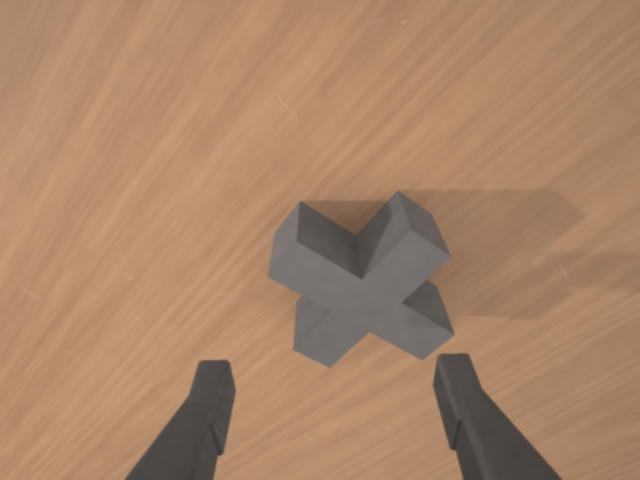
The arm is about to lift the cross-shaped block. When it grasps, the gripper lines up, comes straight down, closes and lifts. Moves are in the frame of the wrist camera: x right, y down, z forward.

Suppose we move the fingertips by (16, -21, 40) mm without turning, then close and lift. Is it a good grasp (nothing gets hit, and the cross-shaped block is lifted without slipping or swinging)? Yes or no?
Yes

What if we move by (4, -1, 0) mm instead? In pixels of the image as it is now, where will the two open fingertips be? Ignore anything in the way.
(247, 372) and (448, 367)

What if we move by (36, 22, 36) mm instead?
(341, 400) and (500, 396)
